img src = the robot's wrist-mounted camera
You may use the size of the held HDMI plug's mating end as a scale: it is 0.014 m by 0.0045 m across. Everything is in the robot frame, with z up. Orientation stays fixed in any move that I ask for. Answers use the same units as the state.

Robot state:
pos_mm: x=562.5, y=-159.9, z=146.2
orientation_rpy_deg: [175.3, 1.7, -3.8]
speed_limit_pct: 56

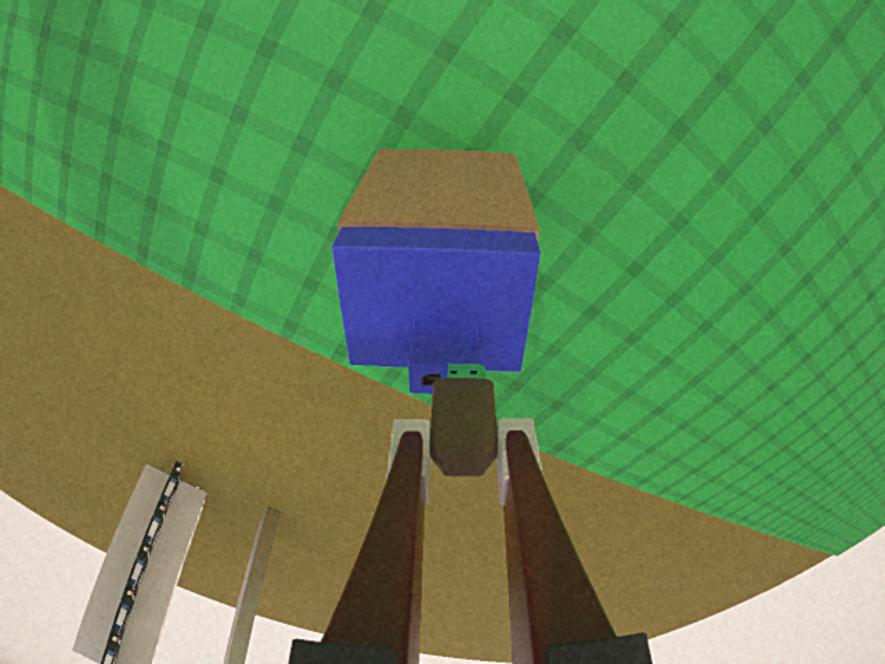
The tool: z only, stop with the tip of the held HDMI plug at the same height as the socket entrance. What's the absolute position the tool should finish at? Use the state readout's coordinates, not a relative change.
x=562.5, y=-159.9, z=141.1
